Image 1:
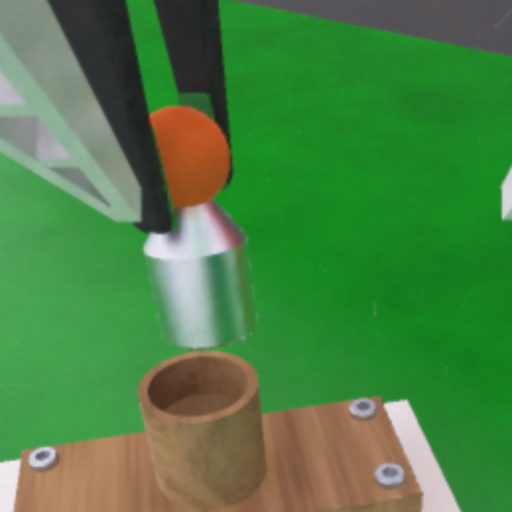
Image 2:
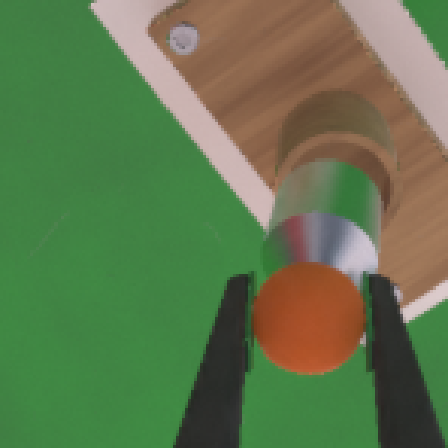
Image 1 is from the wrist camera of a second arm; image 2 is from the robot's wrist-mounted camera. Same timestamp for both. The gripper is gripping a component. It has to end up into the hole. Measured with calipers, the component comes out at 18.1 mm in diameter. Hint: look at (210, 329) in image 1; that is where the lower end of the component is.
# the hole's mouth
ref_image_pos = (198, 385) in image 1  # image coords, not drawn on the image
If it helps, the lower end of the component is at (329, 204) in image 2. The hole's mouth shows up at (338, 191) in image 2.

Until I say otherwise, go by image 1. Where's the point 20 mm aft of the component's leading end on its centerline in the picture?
(191, 223)
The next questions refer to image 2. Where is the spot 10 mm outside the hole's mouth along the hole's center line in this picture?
(340, 215)
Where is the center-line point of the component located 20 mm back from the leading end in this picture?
(317, 273)
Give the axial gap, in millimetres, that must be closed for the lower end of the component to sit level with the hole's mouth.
12.5 mm
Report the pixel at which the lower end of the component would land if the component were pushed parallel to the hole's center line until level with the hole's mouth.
(328, 174)
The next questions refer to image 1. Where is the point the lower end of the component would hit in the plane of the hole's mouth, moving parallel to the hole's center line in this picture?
(218, 383)
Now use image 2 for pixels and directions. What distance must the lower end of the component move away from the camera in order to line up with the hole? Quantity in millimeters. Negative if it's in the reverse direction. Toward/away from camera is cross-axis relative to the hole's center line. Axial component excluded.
3.5
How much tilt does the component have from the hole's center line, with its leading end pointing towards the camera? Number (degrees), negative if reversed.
6
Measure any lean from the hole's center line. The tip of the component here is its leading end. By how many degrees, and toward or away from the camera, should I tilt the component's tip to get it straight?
6 degrees, away from the camera.
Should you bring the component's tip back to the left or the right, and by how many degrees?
The left, 7°
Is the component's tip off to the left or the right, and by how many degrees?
The right, 7°
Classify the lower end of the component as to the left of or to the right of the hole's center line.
Left
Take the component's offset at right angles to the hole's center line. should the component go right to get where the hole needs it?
yes
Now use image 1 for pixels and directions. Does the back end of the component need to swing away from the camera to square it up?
No
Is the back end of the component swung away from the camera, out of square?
Yes
